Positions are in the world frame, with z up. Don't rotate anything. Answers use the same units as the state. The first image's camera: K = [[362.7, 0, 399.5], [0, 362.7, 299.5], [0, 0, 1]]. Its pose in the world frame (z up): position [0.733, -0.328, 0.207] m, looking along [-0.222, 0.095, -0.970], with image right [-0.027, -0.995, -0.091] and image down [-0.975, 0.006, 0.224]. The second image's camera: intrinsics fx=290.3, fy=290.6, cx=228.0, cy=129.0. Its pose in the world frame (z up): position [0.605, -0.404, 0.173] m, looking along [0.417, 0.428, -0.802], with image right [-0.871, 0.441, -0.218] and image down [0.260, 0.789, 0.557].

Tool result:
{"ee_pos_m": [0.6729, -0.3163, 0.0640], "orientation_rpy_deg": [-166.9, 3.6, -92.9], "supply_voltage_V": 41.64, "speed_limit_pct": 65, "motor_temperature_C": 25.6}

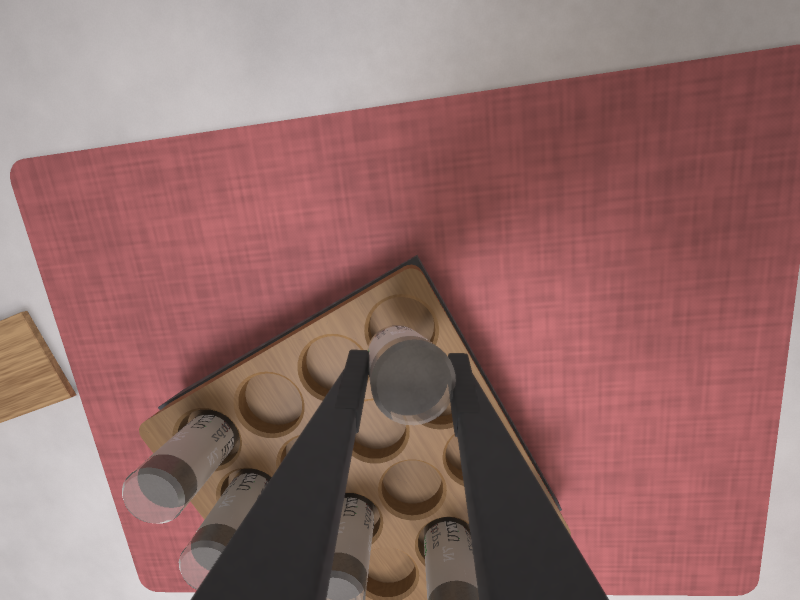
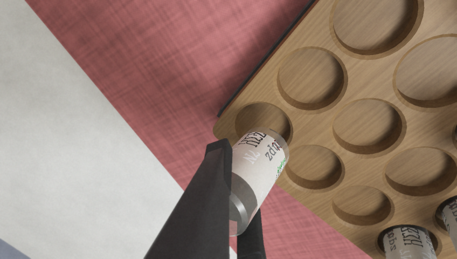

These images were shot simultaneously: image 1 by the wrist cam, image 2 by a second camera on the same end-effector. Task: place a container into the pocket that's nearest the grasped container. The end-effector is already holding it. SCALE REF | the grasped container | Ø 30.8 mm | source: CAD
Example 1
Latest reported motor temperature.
25.6 C

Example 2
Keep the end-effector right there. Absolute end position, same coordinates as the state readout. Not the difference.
[0.6729, -0.3163, 0.0640]
